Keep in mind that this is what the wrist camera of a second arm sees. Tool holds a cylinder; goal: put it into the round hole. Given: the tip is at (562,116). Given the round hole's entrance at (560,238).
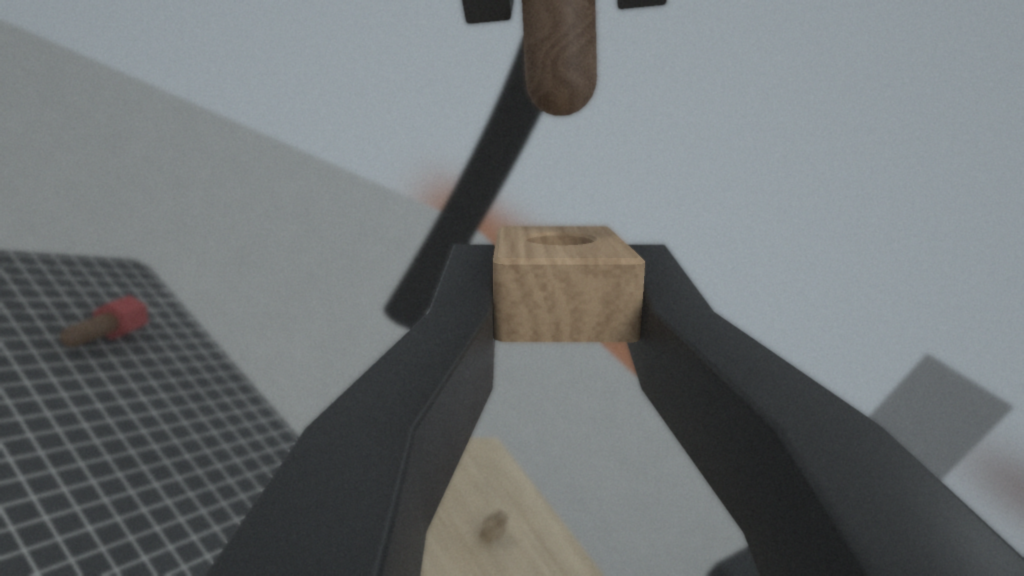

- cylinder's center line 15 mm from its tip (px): (559,35)
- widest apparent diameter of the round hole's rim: 68 px
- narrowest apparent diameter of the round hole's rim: 12 px
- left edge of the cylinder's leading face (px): (555,116)
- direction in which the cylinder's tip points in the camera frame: [0.06, 0.97, 0.23]
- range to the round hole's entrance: 12.3 cm
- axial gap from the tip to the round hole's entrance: 25.3 mm
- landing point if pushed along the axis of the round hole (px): (559,240)
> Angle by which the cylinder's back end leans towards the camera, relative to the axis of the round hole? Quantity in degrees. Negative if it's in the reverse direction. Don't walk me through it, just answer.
-1
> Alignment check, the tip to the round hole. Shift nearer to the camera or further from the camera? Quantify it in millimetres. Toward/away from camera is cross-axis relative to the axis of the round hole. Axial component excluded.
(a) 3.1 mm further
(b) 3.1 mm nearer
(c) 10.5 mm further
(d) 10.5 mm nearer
a
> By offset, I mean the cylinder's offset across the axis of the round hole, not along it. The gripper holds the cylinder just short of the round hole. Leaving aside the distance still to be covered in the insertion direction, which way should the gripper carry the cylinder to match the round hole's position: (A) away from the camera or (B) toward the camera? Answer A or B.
A
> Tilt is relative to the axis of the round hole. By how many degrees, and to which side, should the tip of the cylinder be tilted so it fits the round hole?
4° to the left
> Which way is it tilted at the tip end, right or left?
right
